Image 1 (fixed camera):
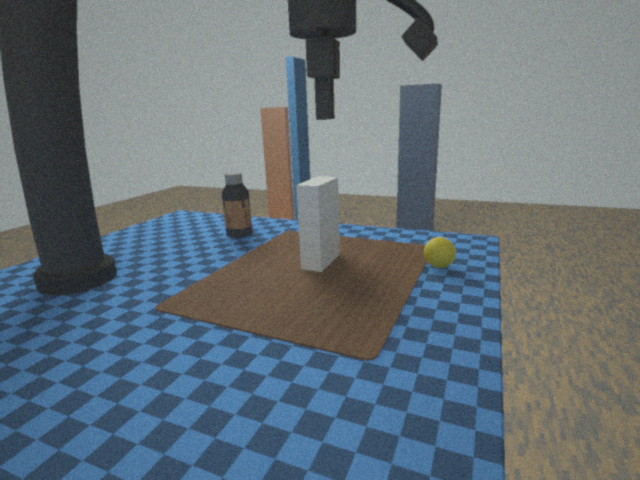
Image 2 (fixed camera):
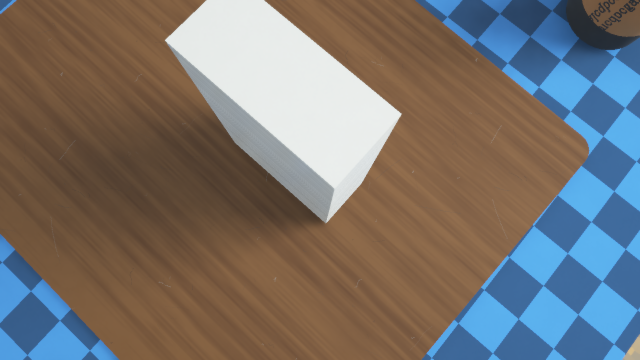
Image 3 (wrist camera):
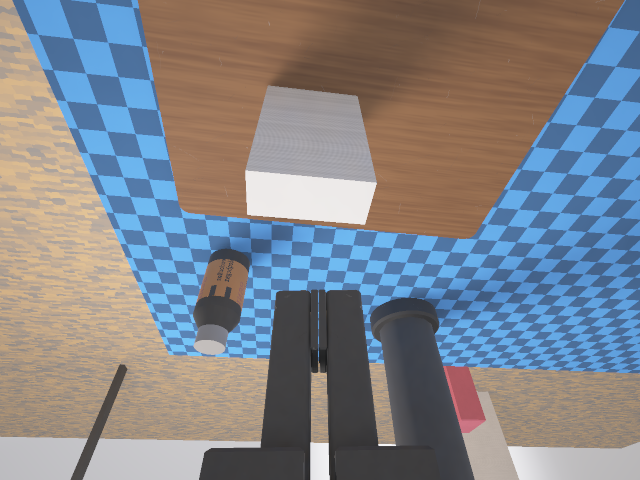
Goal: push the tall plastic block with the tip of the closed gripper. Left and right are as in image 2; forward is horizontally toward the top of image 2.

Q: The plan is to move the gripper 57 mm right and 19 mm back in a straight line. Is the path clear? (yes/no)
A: yes
